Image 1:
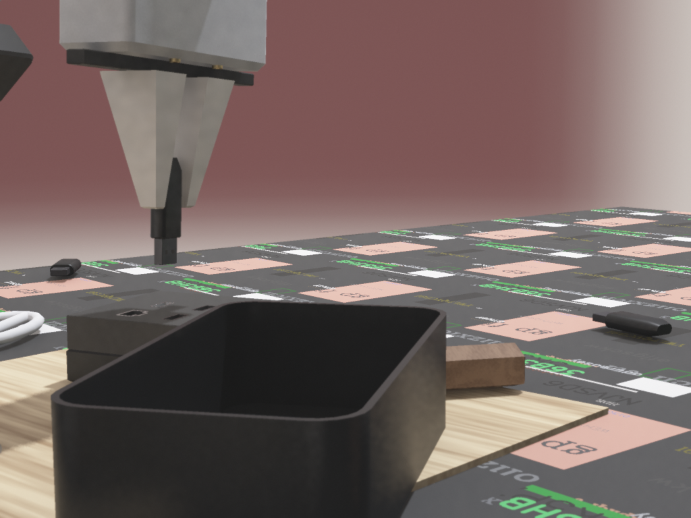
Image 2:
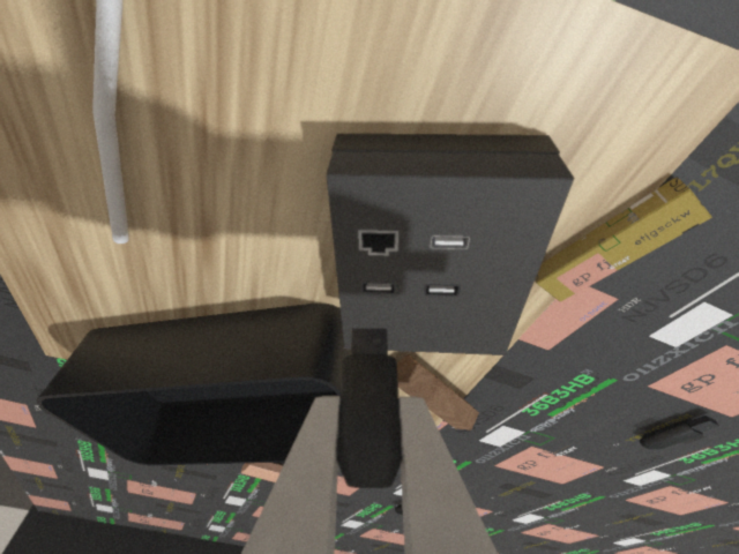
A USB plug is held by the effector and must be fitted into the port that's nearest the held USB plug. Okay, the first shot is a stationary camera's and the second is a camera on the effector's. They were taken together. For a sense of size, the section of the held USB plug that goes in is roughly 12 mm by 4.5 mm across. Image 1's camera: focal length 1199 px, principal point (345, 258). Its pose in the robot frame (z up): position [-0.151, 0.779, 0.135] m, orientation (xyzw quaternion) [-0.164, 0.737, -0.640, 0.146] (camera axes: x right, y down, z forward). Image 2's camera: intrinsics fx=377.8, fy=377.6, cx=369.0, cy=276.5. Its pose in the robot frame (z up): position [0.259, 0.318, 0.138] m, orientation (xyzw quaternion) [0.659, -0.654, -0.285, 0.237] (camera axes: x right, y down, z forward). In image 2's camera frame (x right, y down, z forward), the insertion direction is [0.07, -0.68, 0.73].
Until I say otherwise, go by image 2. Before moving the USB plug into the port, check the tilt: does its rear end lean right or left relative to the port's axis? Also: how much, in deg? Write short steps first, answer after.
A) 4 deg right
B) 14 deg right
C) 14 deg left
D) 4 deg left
Tip at (369, 331)
30 mm back along its center line: (369, 414)
If it were straight, that would be at (362, 414)
The difference has a component of 6.8 px right
At about 3.48 px/mm, that's 6.8 / 3.48 = 2.0 mm
Its rear end leans asin(2.0 / 30) = 4° that way, so its tip points left
=> A

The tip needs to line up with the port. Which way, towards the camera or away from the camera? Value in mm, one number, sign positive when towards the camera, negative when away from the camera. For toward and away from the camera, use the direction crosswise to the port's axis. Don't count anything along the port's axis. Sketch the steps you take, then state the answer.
Image 2: tip at (369, 331), port at (378, 288)
Image 1: tip at (165, 263), port at (175, 317)
Let g be the gap along the axis, d the offset away from image 2's camera, and s the offset to the right in image 2
s ≈ -2.1 mm
In image 2 it looks 15.3 mm out along the axis: 0.71 g + 0.71 d + 0.01 s = 15.3
In image 1 it looks 24.4 mm out along the axis: 0.98 g - 0.11 d + 0.15 s = 24.4
Solving: g = 24.9 mm, d = -3.3 mm
=> -3.3

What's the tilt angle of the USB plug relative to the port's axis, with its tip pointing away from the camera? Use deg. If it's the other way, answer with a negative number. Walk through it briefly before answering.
If it were straight, the USB plug would be seen about 52° from end-on
It's seen about 52° from end-on
Its rear end leans 52 - 52 = 0°
=> 0

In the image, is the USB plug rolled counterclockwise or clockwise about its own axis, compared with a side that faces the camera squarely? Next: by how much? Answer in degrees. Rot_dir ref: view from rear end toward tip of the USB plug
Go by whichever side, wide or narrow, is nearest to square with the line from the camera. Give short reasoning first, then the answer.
Across its tip, its midline runs from (352, 331) to (386, 331)
Square to the camera, that would run from (352, 331) to (386, 331)
So it's rolled about 0°
=> 0 deg

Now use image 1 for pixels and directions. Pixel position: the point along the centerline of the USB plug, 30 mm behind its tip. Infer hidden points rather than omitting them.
(166, 198)

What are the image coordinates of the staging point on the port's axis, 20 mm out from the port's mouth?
(174, 274)

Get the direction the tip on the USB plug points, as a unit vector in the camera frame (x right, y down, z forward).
[-0.02, 1.00, 0.08]

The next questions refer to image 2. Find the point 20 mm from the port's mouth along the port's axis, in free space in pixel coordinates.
(375, 327)

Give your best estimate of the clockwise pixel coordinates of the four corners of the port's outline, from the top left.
(362, 283), (394, 284), (394, 293), (363, 291)

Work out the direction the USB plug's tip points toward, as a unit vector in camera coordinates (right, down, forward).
[0.00, -0.69, 0.73]

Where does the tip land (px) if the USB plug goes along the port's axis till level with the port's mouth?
(373, 282)

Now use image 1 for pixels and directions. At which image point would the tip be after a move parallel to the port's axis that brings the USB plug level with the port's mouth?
(166, 317)
